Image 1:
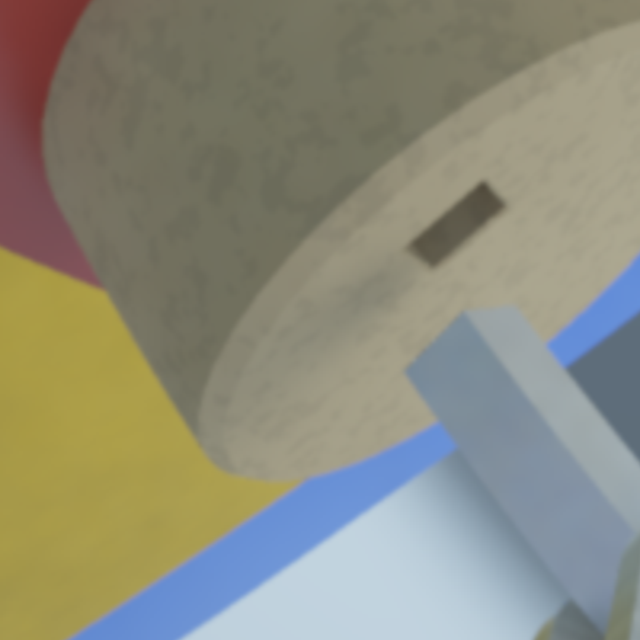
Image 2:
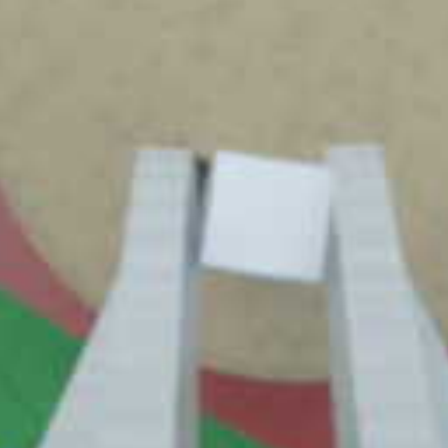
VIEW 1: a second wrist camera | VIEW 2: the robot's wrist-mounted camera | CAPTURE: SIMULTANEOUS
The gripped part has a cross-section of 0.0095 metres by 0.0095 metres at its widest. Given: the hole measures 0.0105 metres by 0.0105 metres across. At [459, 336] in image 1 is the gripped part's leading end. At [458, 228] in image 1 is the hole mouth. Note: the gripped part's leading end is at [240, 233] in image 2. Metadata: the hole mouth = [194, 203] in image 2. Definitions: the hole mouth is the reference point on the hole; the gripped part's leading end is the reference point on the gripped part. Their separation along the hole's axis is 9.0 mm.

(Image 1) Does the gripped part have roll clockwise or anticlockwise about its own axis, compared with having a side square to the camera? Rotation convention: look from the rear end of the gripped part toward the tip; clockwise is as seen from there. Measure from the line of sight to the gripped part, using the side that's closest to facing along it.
anticlockwise
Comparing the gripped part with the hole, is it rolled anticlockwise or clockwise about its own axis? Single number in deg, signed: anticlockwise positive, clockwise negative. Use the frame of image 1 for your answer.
+22
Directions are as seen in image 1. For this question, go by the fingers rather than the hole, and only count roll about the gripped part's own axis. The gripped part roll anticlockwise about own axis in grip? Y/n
no
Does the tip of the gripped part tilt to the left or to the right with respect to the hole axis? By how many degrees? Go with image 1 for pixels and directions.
right, 3 degrees
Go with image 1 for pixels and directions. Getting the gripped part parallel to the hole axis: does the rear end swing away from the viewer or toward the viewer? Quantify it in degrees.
0 degrees
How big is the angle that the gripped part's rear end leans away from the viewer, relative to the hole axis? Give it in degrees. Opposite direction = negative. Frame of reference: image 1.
0
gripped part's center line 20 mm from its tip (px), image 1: [582, 499]
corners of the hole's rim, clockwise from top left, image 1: [403, 250], [484, 180], [508, 209], [434, 272]
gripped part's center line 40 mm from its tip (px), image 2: [267, 218]
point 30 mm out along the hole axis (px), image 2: [184, 176]
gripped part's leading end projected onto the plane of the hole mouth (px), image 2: [240, 238]
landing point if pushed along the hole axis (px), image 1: [405, 269]
